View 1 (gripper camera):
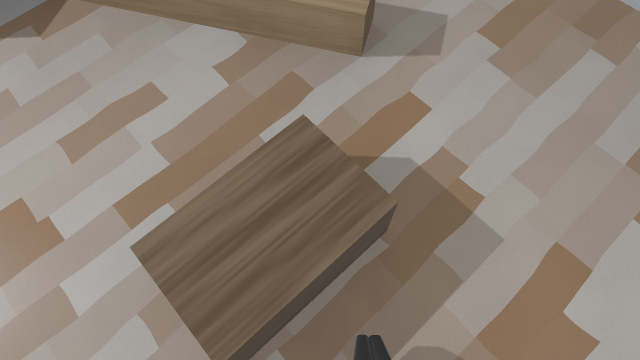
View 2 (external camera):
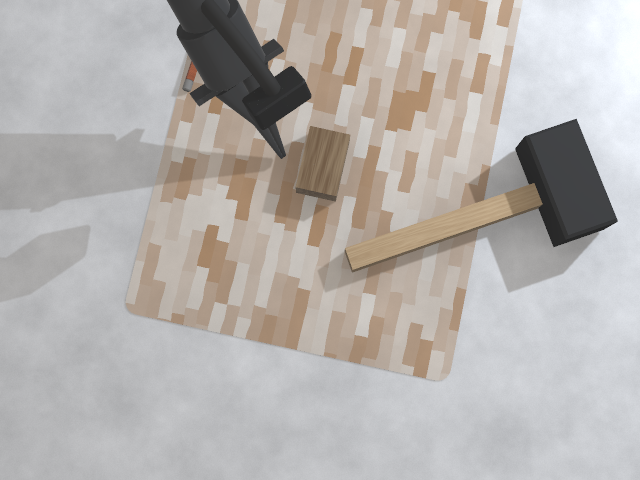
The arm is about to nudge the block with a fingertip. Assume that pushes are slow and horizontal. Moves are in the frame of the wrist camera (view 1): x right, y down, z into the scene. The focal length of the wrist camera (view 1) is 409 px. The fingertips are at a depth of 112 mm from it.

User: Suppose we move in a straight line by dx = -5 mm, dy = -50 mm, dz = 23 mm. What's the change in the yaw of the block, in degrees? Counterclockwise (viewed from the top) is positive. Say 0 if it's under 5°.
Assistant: 32

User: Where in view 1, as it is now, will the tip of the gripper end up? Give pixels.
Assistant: [344, 166]

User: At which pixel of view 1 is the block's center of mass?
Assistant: [272, 238]

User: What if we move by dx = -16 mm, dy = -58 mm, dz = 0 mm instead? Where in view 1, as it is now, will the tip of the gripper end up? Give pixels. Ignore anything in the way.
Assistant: [310, 135]
